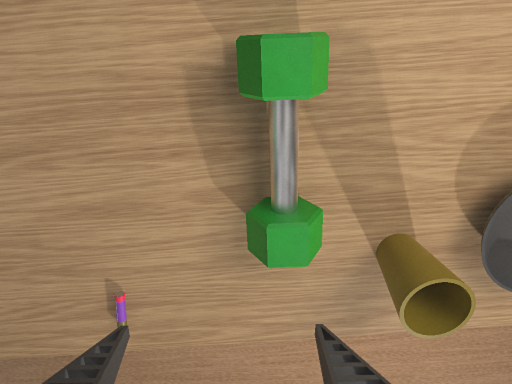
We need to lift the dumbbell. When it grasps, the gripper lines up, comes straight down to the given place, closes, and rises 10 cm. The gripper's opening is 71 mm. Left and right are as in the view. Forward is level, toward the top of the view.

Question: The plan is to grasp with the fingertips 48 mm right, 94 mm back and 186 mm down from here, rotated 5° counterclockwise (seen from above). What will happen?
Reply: The fingers miss it, and close on air.
